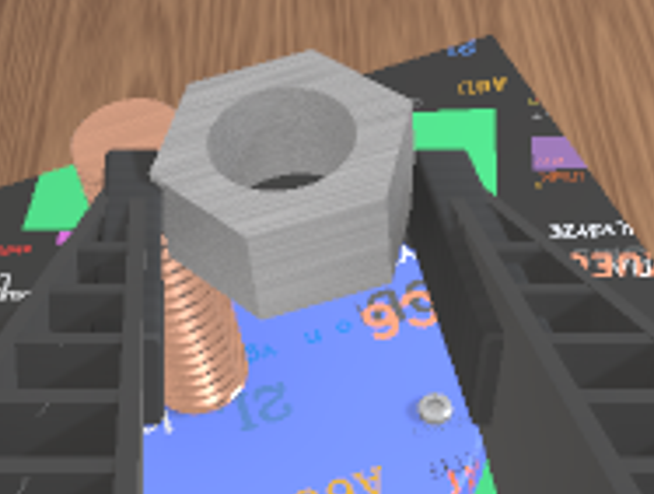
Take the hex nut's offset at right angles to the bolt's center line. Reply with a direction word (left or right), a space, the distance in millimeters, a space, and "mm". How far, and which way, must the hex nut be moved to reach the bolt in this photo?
left 17.2 mm

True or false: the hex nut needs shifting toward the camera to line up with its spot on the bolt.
False

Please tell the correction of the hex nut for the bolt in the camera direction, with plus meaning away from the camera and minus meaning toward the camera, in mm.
+26.8 mm

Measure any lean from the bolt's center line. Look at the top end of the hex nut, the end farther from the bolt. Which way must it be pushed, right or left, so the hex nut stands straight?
Left

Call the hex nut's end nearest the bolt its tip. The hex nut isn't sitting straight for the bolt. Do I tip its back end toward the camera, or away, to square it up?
Away

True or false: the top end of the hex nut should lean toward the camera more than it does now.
False

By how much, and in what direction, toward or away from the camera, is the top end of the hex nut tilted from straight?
2° toward the camera
